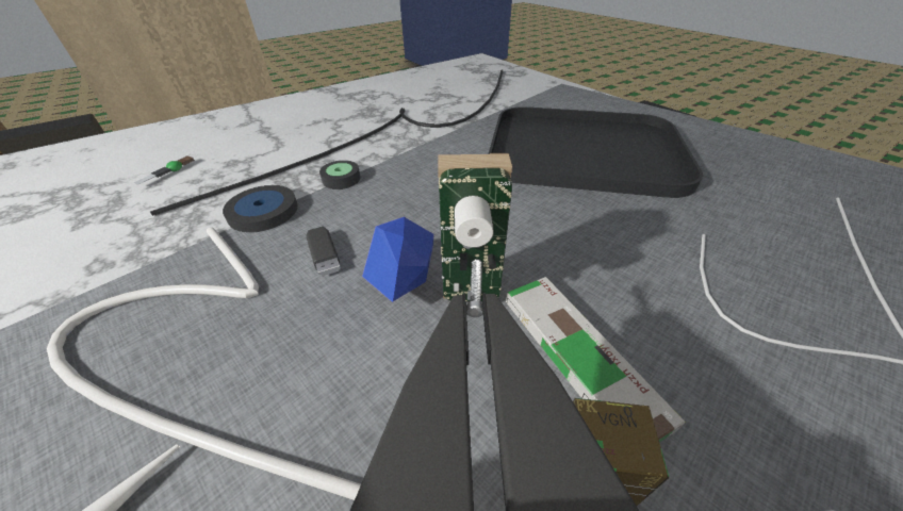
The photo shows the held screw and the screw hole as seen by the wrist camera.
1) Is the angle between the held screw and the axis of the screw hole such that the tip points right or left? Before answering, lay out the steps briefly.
Tip at (477, 263)
20 mm back along its center line: (475, 300)
If it were straight, that would be at (480, 301)
The difference has a component of 5.4 px left
At about 2.78 px/mm, that's 5.4 / 2.78 = 1.9 mm
Its tail end leans asin(1.9 / 20) = 5° that way, so its tip points right
So: Right
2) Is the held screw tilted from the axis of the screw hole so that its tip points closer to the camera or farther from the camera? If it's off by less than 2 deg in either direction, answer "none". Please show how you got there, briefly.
Tip at (477, 263)
20 mm back along its center line: (475, 300)
If it were straight, that would be at (480, 301)
The difference has a component of 0.5 px closer to the camera
At about 1.82 px/mm, that's 0.5 / 1.82 = 0.3 mm
Its tail end leans asin(0.3 / 20) = 1° that way, so its tip points farther from the camera
So: none
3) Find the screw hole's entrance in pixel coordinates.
(474, 233)
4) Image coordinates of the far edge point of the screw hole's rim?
(474, 237)
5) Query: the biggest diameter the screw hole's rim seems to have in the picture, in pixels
12 px
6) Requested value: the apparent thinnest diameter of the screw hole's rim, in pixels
9 px
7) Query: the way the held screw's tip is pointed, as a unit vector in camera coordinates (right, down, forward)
[0.09, -0.67, 0.74]
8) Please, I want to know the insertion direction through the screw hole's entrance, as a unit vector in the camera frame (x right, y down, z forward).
[-0.01, -0.67, 0.74]
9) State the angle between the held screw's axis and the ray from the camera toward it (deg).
43 deg
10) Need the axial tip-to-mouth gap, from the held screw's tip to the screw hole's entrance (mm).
19.0 mm
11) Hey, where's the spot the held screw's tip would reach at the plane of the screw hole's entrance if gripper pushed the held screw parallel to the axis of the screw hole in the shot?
(474, 233)
